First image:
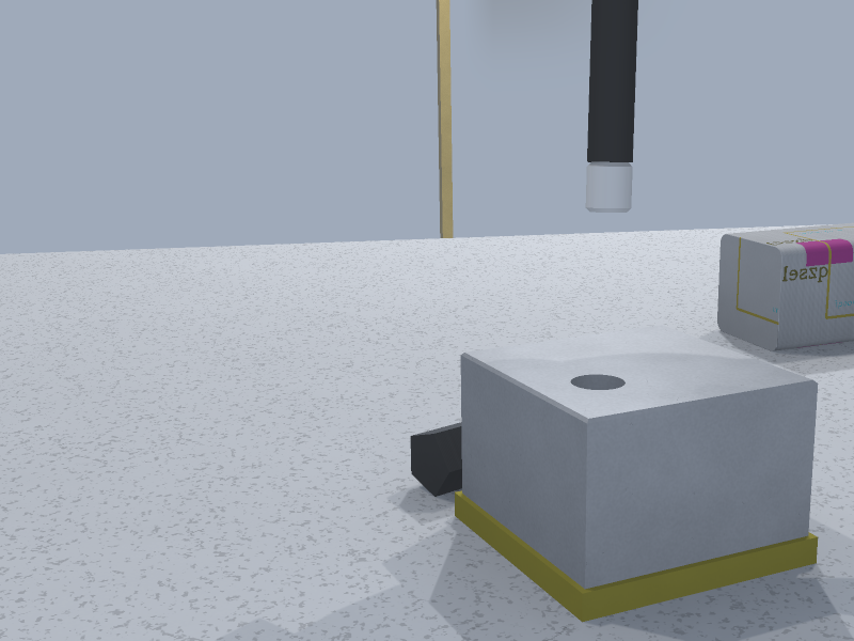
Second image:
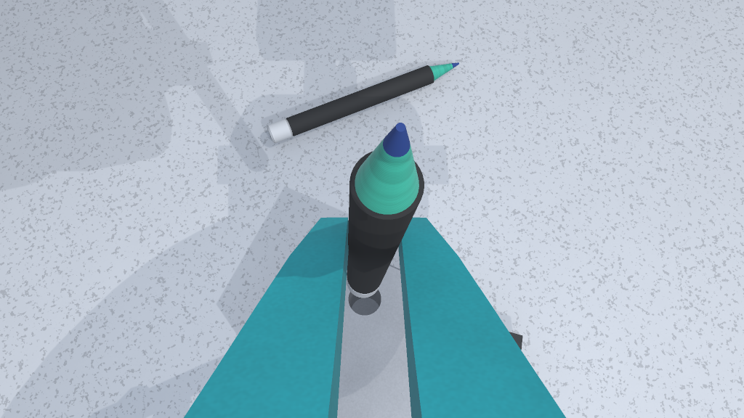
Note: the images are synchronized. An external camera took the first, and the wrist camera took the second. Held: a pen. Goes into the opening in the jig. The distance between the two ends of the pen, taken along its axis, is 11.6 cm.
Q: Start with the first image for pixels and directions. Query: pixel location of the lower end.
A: (608, 212)
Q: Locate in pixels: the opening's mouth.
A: (597, 382)
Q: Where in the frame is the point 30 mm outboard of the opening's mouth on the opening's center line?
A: (599, 259)
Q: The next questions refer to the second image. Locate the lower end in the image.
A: (363, 281)
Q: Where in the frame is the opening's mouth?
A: (364, 298)
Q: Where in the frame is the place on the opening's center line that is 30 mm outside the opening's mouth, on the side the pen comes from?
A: (363, 279)
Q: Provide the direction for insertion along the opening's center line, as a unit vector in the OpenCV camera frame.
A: [0.00, 0.38, 0.93]
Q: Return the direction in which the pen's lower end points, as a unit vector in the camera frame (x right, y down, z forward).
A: [-0.05, 0.28, 0.96]
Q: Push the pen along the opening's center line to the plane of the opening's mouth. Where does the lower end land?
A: (364, 307)
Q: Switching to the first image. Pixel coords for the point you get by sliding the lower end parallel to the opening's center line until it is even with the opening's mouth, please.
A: (605, 378)
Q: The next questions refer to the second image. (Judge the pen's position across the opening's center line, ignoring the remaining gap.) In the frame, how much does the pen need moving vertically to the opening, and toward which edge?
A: 3.3 mm, toward the top edge
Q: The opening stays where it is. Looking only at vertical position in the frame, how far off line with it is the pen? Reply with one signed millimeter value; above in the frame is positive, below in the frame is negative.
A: -3.3 mm
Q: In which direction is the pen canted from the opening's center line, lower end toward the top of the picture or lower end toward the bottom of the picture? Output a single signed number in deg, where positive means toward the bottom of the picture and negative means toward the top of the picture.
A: -6
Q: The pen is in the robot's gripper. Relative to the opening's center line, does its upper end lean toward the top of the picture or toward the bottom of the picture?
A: Down
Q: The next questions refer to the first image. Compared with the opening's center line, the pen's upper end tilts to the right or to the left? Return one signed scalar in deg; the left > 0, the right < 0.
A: -1
